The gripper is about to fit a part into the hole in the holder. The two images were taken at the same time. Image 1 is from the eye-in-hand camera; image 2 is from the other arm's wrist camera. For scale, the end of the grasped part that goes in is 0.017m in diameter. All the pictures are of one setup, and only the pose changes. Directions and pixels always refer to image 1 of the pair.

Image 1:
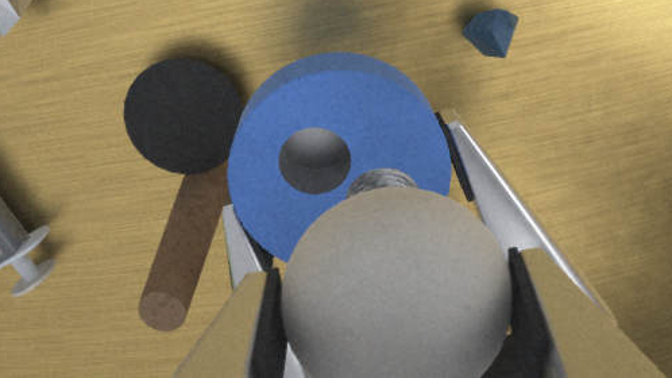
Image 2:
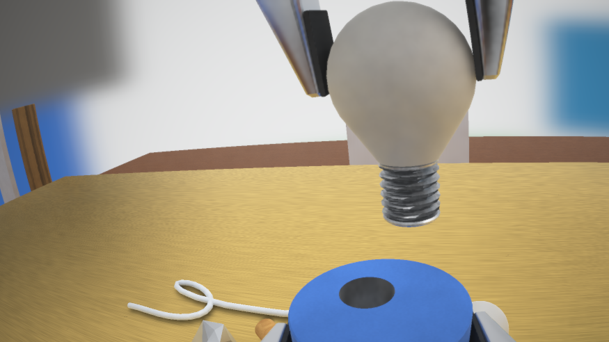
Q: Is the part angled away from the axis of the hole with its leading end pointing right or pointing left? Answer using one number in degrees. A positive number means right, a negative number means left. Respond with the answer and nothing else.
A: 1
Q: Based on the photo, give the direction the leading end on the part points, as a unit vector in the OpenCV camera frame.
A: [0.05, -0.19, 0.98]

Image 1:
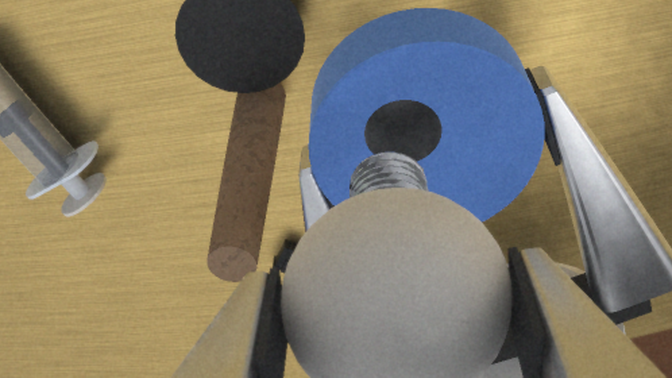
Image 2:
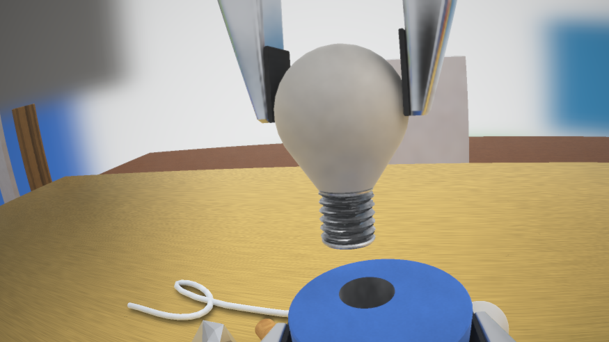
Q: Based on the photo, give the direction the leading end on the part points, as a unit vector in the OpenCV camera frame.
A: [0.07, -0.30, 0.95]

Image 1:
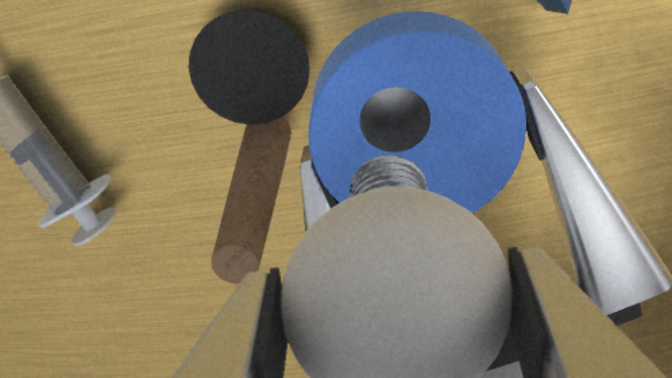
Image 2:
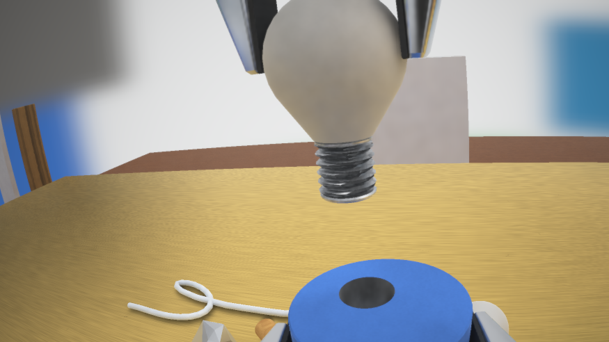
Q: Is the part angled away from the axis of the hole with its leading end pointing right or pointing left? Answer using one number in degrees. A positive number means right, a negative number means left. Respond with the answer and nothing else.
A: 0
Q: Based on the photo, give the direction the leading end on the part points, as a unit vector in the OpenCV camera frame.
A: [0.07, -0.27, 0.96]

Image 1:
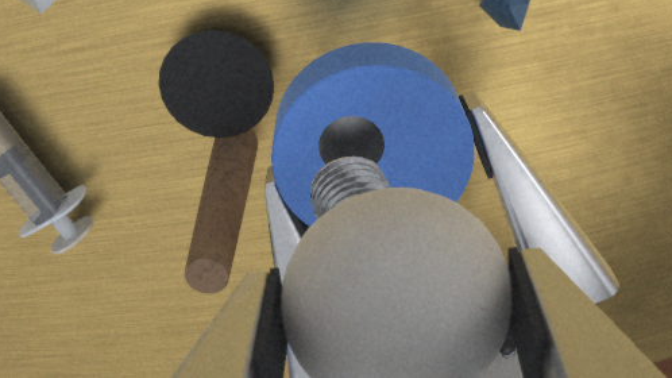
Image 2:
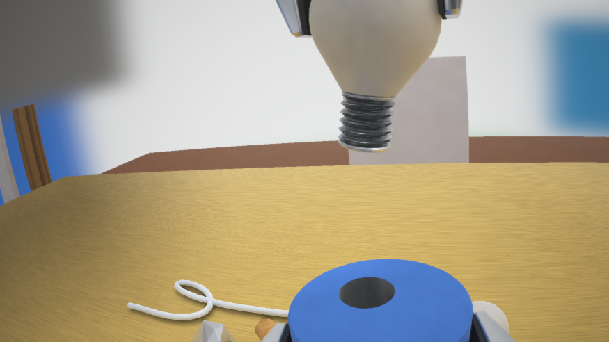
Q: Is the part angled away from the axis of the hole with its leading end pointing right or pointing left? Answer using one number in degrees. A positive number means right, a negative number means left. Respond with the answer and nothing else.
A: -11
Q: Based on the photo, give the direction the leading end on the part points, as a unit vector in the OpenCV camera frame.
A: [-0.15, -0.27, 0.95]
